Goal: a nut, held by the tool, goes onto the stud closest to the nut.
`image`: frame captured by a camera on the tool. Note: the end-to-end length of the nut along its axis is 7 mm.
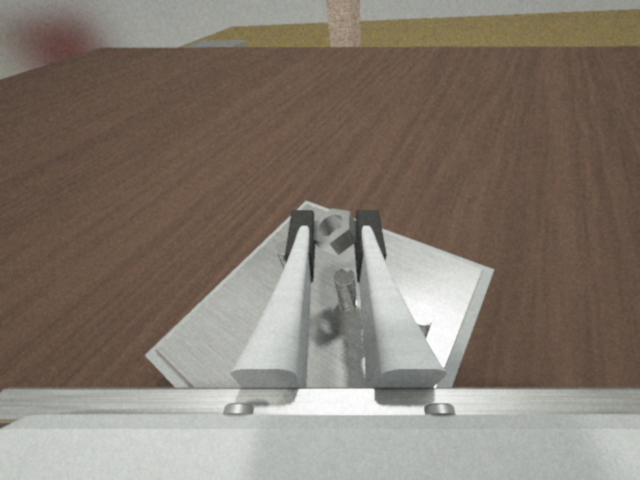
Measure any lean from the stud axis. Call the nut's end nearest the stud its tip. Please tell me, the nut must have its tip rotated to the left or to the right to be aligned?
To the left.
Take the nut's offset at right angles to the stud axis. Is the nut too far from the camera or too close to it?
Too far from the camera, by 4 mm.
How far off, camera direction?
4 mm too far from the camera.
